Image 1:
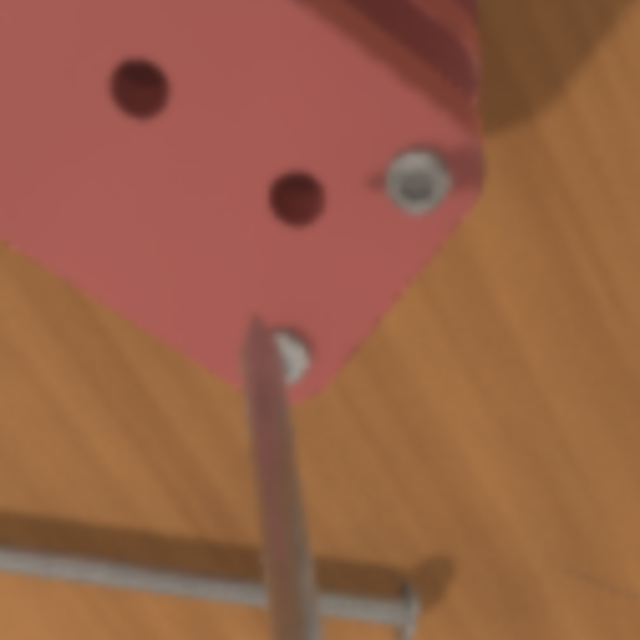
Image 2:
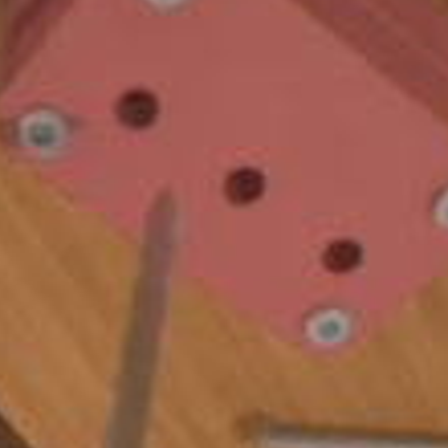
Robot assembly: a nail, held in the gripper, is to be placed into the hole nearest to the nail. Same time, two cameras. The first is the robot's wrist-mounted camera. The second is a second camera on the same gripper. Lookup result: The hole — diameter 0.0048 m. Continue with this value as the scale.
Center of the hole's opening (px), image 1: (297, 199)
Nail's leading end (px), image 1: (255, 315)
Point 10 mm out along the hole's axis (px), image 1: (292, 267)
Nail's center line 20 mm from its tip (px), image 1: (277, 483)
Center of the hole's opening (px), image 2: (136, 109)
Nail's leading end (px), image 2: (168, 187)
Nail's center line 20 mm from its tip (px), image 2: (147, 307)
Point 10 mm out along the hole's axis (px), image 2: (138, 164)
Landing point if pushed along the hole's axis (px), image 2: (163, 102)
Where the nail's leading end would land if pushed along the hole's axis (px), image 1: (264, 209)
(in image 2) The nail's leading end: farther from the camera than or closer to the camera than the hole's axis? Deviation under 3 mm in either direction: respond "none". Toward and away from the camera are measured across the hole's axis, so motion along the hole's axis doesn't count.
none
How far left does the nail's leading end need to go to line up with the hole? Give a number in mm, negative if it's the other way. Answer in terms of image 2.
3
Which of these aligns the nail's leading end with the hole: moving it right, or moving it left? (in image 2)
Left
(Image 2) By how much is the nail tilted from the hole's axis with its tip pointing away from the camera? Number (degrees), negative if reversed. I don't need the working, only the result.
3
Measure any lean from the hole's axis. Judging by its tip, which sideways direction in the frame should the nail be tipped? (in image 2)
Left
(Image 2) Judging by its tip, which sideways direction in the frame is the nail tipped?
Right
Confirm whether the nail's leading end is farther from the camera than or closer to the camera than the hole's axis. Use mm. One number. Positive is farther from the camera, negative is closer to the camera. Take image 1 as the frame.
1
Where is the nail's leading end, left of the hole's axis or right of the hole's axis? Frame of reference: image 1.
Left
